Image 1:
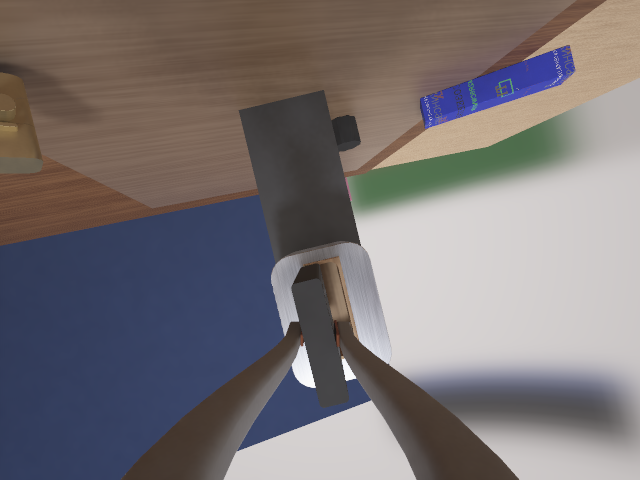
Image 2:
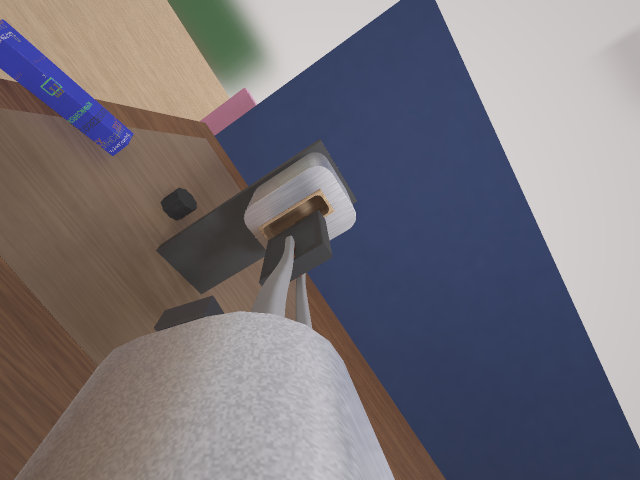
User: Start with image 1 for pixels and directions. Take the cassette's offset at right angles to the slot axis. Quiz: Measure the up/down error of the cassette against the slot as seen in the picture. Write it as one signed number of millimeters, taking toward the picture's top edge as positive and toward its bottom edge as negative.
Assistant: +2.1 mm

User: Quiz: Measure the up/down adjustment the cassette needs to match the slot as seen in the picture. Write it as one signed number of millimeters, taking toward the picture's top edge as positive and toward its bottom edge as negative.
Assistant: -2.1 mm

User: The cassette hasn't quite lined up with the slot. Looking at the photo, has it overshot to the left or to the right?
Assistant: It has overshot to the left.

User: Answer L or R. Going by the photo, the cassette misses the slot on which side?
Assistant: L

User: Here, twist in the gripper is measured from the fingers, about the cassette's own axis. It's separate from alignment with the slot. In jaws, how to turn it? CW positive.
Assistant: +14°

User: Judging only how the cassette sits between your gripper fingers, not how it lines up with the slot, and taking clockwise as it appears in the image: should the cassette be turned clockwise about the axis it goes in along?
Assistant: Yes

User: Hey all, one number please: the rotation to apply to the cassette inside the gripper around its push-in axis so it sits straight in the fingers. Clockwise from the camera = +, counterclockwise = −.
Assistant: 14°
